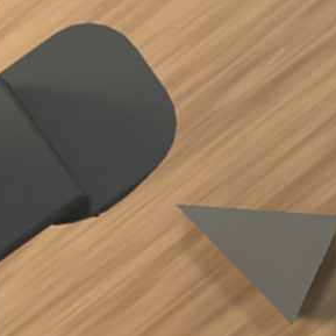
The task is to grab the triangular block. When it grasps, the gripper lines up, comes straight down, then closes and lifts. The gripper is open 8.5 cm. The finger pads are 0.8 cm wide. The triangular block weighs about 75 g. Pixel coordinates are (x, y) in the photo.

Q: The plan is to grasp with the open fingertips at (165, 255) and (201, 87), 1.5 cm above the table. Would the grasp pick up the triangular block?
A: No
